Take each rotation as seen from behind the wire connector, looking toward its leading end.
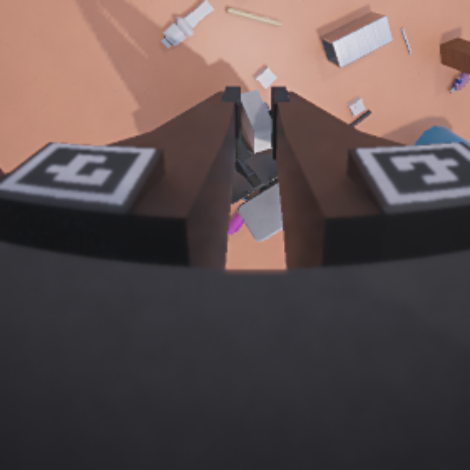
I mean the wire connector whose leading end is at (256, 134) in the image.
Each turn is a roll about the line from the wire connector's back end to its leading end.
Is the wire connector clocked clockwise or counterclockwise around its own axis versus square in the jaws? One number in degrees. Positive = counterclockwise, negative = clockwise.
20
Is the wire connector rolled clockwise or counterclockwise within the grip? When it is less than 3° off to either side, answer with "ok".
counterclockwise
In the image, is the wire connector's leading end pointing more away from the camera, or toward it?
away
